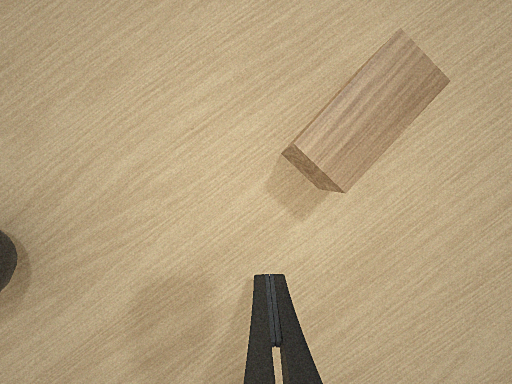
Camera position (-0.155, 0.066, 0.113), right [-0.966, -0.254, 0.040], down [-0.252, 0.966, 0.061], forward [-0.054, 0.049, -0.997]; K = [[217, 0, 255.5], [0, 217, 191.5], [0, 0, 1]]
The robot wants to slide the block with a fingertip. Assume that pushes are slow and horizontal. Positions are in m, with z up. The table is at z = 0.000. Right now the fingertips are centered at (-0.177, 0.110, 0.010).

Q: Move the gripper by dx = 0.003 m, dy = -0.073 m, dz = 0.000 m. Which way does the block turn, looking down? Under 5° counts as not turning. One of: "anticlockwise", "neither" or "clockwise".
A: clockwise

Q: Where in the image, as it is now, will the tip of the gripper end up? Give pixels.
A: (301, 129)
